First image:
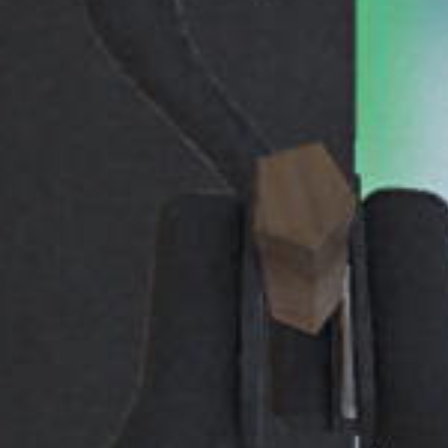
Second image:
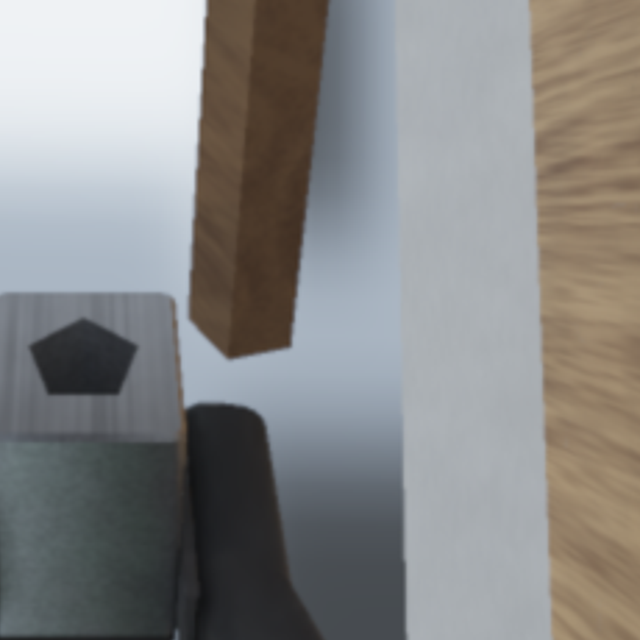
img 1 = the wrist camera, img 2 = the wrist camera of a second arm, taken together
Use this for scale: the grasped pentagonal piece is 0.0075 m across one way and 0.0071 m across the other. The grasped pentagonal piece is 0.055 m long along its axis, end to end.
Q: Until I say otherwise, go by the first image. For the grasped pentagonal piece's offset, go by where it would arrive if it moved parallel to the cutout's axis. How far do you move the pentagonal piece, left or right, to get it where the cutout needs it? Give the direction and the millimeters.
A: 11.2 mm right

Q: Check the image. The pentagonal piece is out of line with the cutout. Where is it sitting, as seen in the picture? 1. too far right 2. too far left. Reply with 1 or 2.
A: 2

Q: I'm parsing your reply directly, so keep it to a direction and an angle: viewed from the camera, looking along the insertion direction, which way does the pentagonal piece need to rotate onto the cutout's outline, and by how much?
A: clockwise 15°

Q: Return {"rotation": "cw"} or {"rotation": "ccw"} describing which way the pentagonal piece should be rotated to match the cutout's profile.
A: {"rotation": "cw"}

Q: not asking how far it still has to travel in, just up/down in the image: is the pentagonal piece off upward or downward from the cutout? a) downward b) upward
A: b

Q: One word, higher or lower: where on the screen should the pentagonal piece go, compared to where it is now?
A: lower

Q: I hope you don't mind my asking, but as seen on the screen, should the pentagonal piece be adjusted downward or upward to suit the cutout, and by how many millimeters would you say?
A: Downward, 2.8 mm
